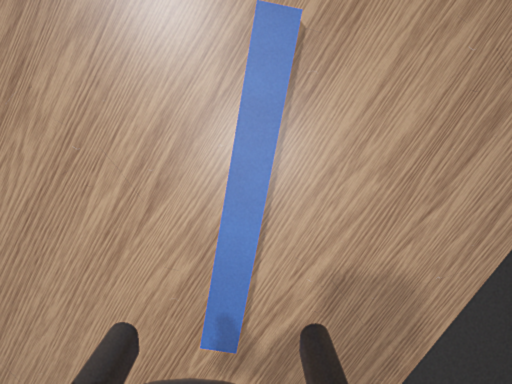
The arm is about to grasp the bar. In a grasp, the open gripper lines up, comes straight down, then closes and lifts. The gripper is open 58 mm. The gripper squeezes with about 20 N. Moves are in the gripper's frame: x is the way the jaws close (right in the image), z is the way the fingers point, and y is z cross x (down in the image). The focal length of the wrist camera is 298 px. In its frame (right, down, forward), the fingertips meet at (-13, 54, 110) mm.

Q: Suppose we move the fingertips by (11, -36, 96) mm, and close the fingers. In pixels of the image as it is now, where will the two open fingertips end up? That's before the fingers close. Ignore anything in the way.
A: (207, 191) and (295, 192)

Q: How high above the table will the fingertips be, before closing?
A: 6 mm

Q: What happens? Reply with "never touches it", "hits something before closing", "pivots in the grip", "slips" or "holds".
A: holds
